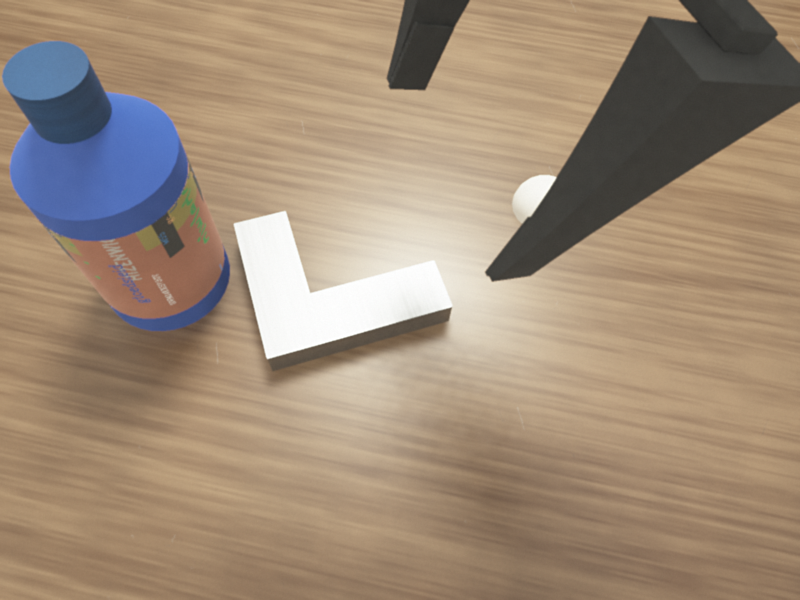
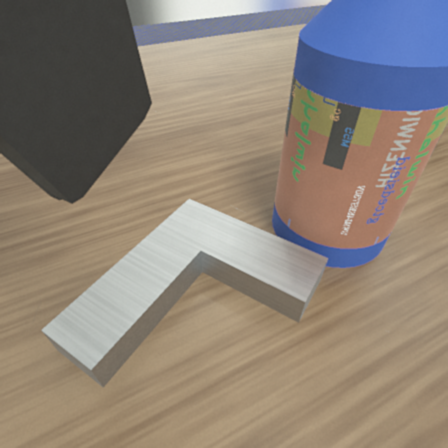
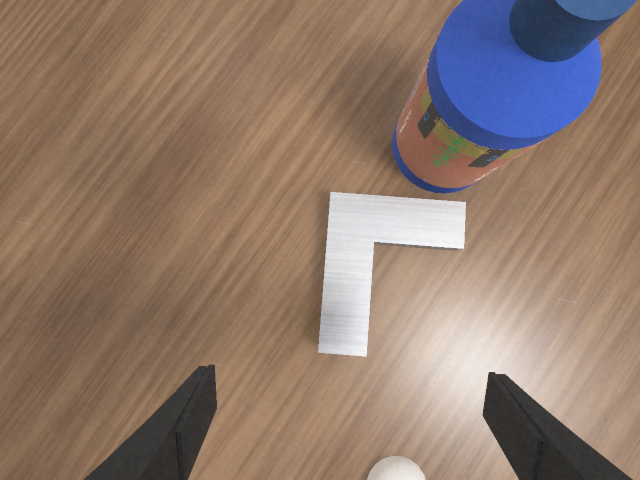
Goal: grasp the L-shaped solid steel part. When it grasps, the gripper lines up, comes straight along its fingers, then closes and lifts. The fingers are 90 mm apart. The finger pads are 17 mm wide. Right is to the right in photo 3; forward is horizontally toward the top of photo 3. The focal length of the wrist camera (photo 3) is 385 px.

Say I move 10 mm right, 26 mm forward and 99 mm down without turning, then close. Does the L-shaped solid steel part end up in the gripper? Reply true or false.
true

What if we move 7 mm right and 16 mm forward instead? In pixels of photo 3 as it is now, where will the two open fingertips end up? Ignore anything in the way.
(237, 337) and (503, 344)
